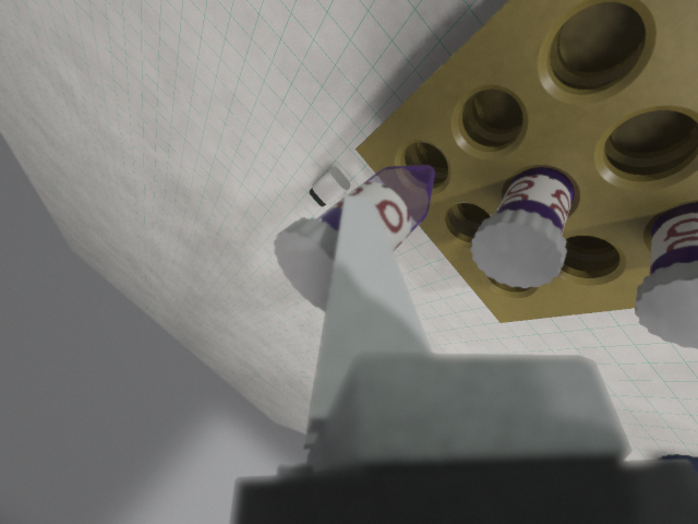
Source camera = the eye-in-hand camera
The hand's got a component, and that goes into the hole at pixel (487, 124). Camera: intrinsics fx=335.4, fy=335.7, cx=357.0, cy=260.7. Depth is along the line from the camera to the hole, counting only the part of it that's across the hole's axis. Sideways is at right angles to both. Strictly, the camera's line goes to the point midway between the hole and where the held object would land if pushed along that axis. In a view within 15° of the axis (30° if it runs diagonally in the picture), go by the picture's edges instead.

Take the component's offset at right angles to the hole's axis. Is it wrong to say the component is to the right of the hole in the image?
Yes
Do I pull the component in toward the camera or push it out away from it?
Pull it in toward the camera, 15 mm.
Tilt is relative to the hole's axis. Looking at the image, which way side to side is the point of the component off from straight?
Right
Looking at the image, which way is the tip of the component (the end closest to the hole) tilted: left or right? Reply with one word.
right
